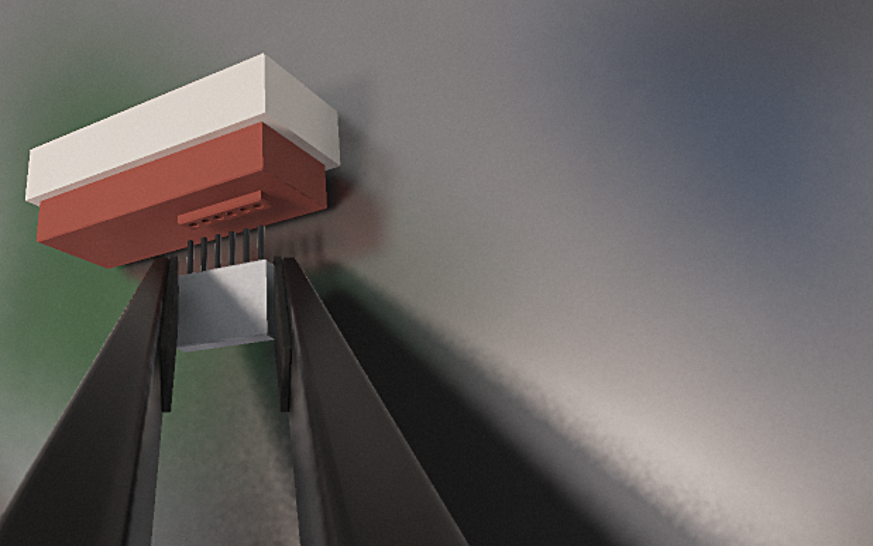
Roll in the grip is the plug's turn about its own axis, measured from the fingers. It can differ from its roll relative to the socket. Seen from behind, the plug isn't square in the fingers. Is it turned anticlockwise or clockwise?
anticlockwise

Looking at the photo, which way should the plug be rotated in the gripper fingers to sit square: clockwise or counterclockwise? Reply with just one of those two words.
clockwise

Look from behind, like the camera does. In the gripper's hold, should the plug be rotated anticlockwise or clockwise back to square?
It should be rotated clockwise by 30 degrees.

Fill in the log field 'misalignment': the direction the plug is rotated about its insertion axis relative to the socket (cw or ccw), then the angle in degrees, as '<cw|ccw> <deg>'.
cw 7

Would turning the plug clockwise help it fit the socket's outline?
No.
